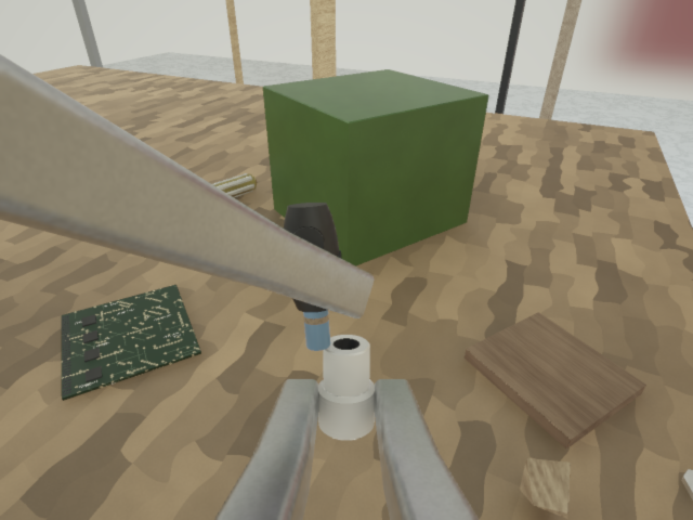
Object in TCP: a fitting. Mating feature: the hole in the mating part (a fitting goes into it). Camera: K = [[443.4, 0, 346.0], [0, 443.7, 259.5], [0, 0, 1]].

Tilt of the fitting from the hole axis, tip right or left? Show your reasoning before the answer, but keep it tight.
Tip at [318, 345]
30 mm back along its center line: [309, 227]
If it were straight, that would be at [316, 227]
The difference has a component of 7.4 px left
At about 4.28 px/mm, that's 7.4 / 4.28 = 1.7 mm
Its back end leans asin(1.7 / 30) = 3° that way, so its tip points right
Final answer: right
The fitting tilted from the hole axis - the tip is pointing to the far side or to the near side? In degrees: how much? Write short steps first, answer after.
Tip at [318, 345]
30 mm back along its center line: [309, 227]
If it were straight, that would be at [316, 227]
The difference has a component of 0.6 px to the far side
At about 0.83 px/mm, that's 0.6 / 0.83 = 0.7 mm
Its back end leans asin(0.7 / 30) = 1° that way, so its tip points to the near side
Final answer: near side, 1°
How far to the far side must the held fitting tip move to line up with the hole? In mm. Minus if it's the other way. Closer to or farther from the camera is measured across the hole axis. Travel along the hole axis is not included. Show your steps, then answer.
Tip at [318, 345], hole at [346, 343]
Gap along the axis ≈ 0.9 mm
Pushed straight in, it lands at [318, 349]
Its miss has a component of 4.8 px to the near side
Scale that way ≈ 1.76 px/mm
Offset = 4.8 / 1.76 = 2.7 mm
Final answer: 2.7
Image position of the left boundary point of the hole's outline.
[332, 344]
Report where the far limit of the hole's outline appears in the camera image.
[346, 338]
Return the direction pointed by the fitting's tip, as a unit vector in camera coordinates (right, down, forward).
[0.06, 0.97, 0.24]
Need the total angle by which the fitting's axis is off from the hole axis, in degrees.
4°
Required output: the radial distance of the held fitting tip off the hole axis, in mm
7.6 mm
